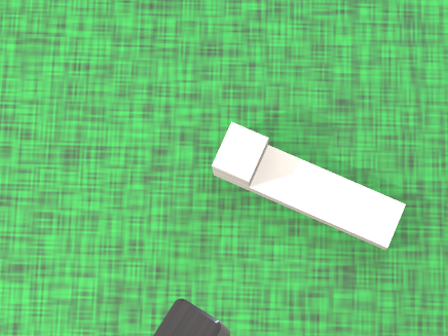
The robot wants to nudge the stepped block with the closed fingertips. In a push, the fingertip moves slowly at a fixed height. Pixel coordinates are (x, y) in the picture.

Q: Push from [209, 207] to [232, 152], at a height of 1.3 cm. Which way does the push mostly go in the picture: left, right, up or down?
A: up

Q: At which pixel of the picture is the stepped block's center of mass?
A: [290, 180]

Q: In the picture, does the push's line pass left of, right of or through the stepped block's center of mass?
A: Left of it

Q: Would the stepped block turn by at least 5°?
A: Yes
